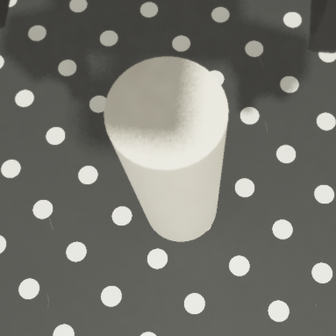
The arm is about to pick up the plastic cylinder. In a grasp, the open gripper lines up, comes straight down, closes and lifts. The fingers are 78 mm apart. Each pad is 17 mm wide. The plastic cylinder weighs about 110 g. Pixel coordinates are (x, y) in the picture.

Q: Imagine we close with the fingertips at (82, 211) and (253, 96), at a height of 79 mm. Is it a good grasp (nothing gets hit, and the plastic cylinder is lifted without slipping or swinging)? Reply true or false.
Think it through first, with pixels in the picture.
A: Way in: clear.
The fingers overlap it by 25 mm from their tips.
Width at the pads: 39 mm
Once gripped, the pads press on it head-on.
Weight: about 110 g
Center of mass: (175, 172), 2 mm horizontally from the middle of where it's gripped
The pads can hold that.
Answer: true
